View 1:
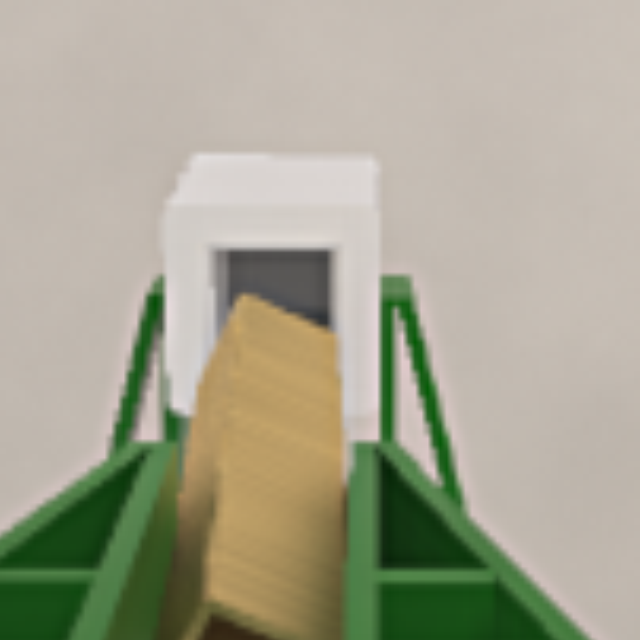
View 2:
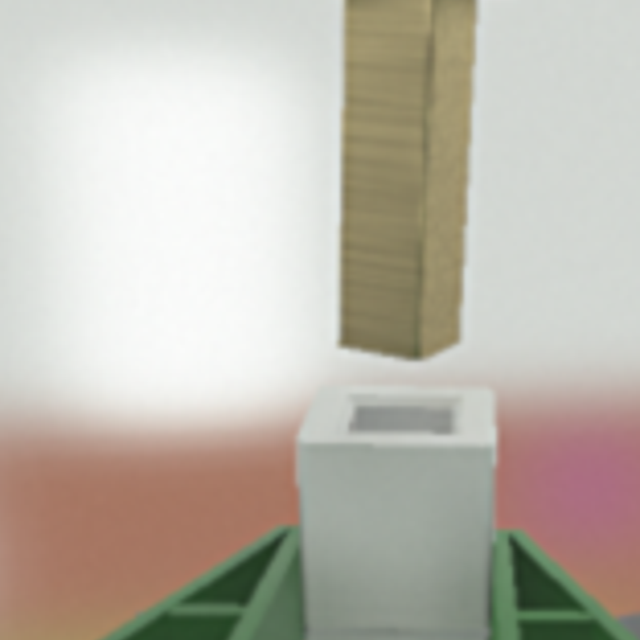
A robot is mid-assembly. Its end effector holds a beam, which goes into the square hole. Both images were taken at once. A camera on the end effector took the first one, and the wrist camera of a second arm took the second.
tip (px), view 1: (268, 362)
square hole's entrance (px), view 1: (272, 311)
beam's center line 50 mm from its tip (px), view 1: (254, 595)
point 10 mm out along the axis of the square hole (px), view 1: (267, 342)
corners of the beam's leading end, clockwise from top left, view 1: (241, 291), (341, 337), (294, 432), (195, 387)
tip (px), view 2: (400, 344)
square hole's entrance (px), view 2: (401, 413)
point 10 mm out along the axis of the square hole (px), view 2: (401, 324)
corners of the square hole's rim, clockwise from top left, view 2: (355, 397), (453, 399), (451, 430), (344, 428)
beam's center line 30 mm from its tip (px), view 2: (410, 48)
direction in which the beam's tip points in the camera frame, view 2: [-0.05, 0.95, 0.32]
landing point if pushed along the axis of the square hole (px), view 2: (400, 420)
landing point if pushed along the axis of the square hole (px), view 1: (272, 335)

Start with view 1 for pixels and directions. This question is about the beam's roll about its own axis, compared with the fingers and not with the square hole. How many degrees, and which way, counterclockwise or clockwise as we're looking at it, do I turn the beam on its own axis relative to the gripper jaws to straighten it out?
26 degrees counterclockwise

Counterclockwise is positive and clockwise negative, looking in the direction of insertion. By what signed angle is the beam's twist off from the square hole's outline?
-26°

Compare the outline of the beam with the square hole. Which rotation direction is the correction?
Counterclockwise

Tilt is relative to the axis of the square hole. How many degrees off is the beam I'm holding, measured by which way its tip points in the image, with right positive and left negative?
-2°

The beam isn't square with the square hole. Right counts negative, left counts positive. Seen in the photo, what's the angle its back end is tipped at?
-2°

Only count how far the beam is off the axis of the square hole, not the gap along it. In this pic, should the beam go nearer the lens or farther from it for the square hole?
Nearer
